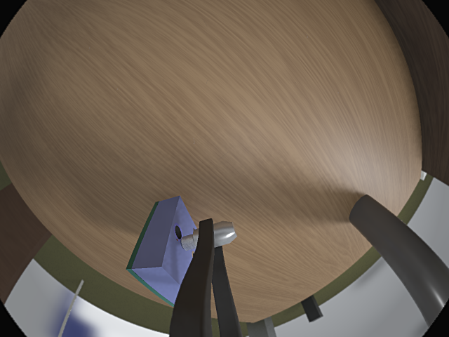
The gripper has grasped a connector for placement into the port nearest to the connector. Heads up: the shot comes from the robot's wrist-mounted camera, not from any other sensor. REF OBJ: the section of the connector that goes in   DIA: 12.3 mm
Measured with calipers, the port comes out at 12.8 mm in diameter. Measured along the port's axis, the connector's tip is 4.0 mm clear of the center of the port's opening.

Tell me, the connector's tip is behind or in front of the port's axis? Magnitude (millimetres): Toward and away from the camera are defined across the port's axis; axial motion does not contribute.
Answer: Unclear from this view: probably between 11.0 mm in front and 1.0 mm in front. A closer look or another angle would help.
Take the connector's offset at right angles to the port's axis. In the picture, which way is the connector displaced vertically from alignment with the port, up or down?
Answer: Down
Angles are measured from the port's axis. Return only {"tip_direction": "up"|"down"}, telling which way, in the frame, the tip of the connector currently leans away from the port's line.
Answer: {"tip_direction": "down"}
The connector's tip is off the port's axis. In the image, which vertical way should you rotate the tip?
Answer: Up
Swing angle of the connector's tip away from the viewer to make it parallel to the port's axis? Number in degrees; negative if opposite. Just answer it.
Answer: -2.1
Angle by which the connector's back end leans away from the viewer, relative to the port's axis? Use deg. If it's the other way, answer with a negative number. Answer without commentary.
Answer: -2.1
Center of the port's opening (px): [178, 232]
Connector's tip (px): [182, 244]
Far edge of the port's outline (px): [181, 232]
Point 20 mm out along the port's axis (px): [199, 227]
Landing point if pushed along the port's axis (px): [178, 244]
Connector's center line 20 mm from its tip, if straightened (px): [205, 239]
